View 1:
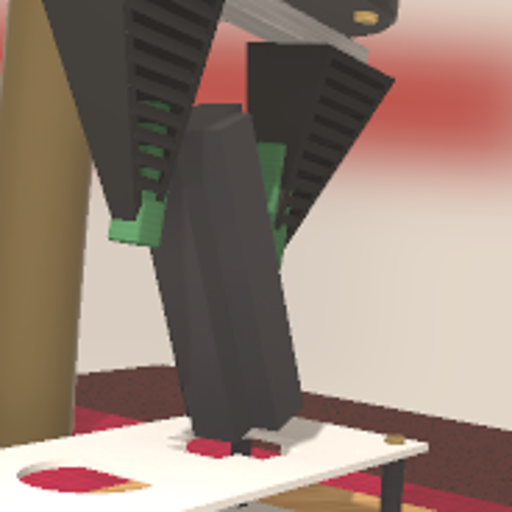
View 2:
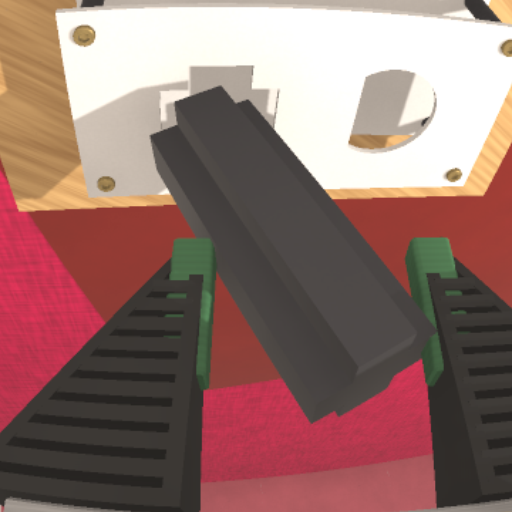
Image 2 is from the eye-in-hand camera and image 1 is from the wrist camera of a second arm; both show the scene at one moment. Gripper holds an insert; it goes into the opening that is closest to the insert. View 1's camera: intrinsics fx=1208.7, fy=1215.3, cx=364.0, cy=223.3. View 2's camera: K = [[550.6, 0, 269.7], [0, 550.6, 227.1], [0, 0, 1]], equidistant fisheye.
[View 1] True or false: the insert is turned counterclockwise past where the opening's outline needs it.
True

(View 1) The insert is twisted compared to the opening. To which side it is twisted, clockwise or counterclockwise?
Counterclockwise

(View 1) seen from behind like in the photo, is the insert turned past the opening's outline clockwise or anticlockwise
anticlockwise

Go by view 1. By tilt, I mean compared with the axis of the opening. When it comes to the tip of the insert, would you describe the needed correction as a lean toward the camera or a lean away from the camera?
Toward

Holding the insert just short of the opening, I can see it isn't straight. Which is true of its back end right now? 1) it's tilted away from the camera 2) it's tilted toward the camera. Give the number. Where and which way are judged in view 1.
2

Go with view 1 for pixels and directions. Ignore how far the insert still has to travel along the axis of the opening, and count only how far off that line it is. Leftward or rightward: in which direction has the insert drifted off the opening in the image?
Rightward

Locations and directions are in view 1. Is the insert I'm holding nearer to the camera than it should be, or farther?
It's farther than it should be.

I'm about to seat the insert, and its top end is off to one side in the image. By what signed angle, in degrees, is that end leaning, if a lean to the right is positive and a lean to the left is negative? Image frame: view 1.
-13°

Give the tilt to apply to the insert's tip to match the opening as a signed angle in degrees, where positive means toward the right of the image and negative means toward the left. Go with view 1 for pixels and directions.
-13°
